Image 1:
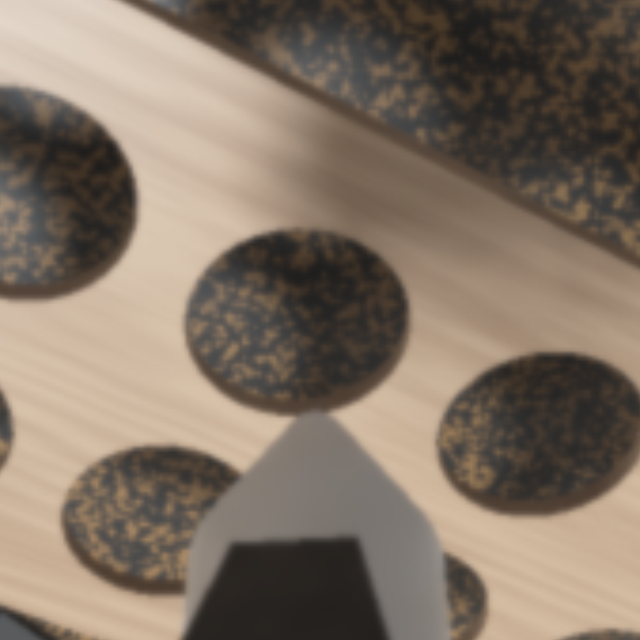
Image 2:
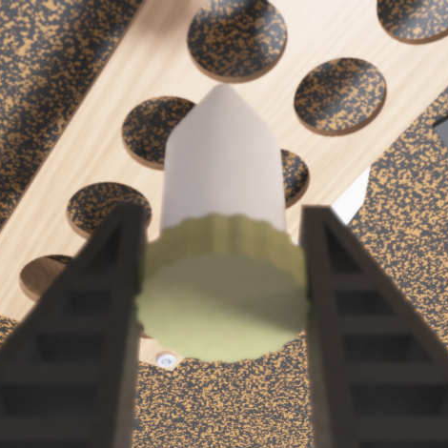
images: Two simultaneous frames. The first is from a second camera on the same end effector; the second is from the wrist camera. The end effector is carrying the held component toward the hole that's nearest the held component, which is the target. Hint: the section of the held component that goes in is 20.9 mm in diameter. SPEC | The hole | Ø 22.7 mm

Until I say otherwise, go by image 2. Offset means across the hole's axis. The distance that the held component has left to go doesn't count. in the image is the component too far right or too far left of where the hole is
too far left
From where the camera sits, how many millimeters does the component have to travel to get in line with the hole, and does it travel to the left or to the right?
4.8 mm, to the right
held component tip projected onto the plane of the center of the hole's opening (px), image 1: (306,283)
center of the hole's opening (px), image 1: (297,327)
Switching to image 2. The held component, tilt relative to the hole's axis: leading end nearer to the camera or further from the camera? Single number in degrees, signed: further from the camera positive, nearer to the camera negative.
-1
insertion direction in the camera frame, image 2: [-0.08, -0.68, 0.73]
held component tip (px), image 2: (223,94)
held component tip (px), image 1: (315,436)
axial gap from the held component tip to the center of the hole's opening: 22.9 mm
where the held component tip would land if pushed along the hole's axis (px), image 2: (214,36)
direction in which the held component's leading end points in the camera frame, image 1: [0.00, -0.71, 0.71]
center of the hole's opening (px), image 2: (237,40)
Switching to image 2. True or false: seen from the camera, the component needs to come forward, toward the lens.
False
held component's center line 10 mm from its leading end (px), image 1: (315,505)
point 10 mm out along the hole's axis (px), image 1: (300,390)
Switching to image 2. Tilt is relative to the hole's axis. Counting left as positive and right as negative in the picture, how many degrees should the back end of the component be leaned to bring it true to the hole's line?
-5°
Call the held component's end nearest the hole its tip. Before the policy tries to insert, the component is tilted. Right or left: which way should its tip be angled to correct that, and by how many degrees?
Left, 5 degrees
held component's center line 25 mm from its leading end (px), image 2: (223,177)
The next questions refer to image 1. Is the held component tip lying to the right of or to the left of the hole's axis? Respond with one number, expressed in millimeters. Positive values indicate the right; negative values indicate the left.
1.1
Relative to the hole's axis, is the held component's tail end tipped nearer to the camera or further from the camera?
nearer
